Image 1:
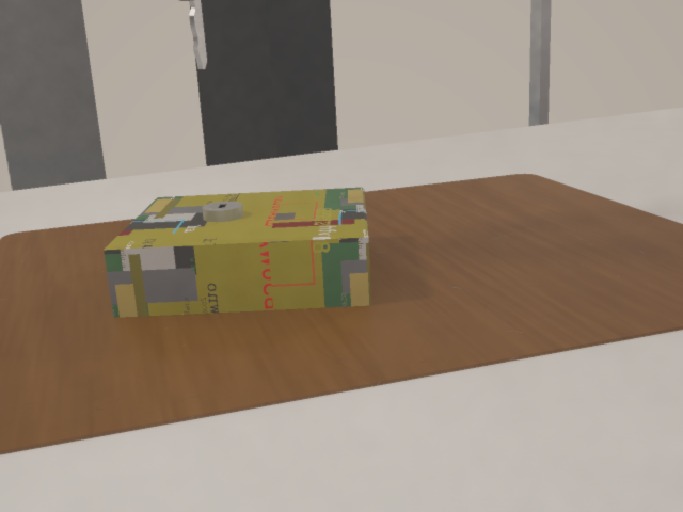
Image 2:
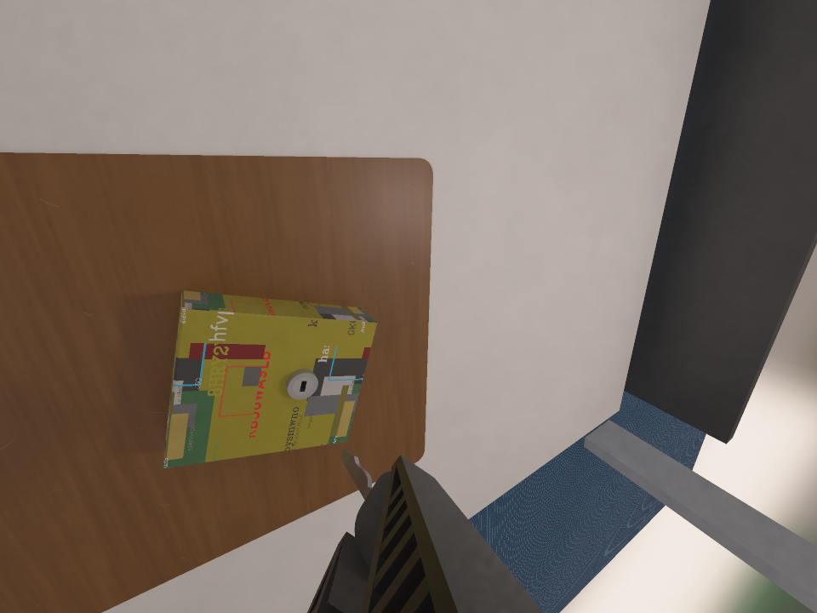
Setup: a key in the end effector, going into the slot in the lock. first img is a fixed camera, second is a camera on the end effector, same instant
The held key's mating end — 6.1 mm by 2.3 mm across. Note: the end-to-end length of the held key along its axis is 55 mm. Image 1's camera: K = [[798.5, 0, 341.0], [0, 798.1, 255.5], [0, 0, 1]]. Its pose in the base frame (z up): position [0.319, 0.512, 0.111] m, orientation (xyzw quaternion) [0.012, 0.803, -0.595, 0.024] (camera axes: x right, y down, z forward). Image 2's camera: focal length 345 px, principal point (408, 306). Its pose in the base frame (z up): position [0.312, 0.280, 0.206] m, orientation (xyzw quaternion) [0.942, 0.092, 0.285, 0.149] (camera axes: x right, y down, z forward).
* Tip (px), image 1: (201, 69)
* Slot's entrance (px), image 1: (222, 206)
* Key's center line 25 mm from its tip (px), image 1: (194, 5)
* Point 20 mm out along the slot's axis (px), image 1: (217, 160)
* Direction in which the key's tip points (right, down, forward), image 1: [0.05, 0.94, 0.34]
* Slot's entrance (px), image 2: (303, 386)
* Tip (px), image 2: (345, 450)
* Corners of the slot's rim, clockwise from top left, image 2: (301, 381), (306, 380), (304, 391), (299, 391)
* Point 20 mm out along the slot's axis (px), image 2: (313, 406)
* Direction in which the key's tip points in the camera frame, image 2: [-0.52, -0.28, 0.80]
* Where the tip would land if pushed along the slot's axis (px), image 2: (308, 383)
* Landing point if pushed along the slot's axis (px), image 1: (215, 207)

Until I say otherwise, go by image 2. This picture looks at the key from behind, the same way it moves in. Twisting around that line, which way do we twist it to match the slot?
Counterclockwise.

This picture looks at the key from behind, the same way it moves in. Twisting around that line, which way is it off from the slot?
Clockwise.

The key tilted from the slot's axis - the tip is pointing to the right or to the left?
Left

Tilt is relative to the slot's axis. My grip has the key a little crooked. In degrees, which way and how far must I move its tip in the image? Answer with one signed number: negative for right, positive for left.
-2°

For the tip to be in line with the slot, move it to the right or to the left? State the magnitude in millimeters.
Left, 3.2 mm

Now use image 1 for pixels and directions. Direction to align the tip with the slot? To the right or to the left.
Right
